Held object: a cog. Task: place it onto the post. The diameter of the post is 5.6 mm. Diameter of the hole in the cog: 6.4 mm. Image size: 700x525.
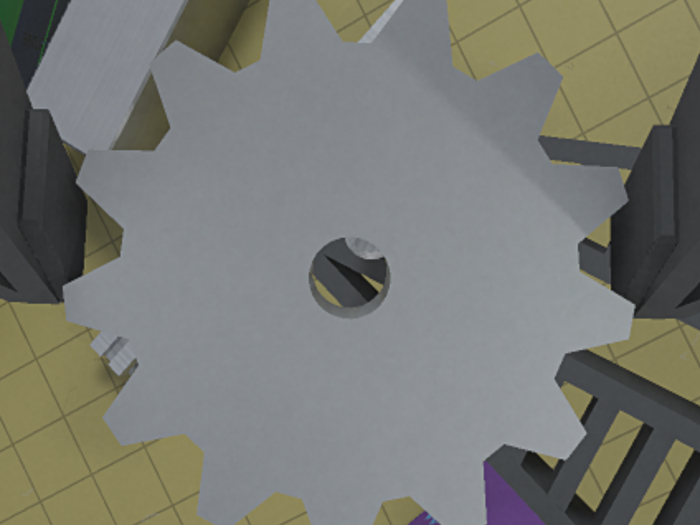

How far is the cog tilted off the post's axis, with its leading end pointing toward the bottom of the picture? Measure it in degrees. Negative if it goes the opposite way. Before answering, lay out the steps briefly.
Leading end at [349, 270]
10 mm back along its center line: [349, 276]
If it were straight, that would be at [336, 283]
The difference has a component of 7.1 px toward the top of the picture
At about 12.54 px/mm, that's 7.1 / 12.54 = 0.6 mm
Its tail end leans asin(0.6 / 10) = 3° that way, so its leading end points toward the bottom of the picture
Final answer: 3

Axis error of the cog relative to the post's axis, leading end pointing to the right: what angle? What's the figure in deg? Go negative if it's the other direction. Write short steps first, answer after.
Leading end at [349, 270]
10 mm back along its center line: [349, 276]
If it were straight, that would be at [336, 283]
The difference has a component of 12.5 px to the right
At about 12.48 px/mm, that's 12.5 / 12.48 = 1.0 mm
Its tail end leans asin(1.0 / 10) = 6° that way, so its leading end points to the left
Final answer: -6

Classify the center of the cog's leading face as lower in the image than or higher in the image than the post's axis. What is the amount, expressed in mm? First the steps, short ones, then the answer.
Leading end at [349, 270], post at [370, 232]
Gap along the axis ≈ 26.6 mm
Pushed straight on, it lands at [375, 243]
Its miss has a component of 10.7 px toward the bottom of the picture
Scale that way ≈ 9.86 px/mm
Offset = 10.7 / 9.86 = 1.1 mm
Final answer: lower, 1.1 mm

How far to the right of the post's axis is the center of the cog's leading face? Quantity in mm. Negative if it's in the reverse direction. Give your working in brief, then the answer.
Leading end at [349, 270], post at [370, 232]
Gap along the axis ≈ 26.6 mm
Pushed straight on, it lands at [375, 243]
Its miss has a component of 5.2 px to the right
Scale that way ≈ 9.78 px/mm
Offset = 5.2 / 9.78 = 0.5 mm
Final answer: 0.5

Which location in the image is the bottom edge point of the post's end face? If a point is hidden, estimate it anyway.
[370, 252]

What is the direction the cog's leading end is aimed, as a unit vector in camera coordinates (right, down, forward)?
[0.00, -0.16, 0.99]

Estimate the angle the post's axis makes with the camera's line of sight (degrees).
7 degrees

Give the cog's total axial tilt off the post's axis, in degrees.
7 degrees
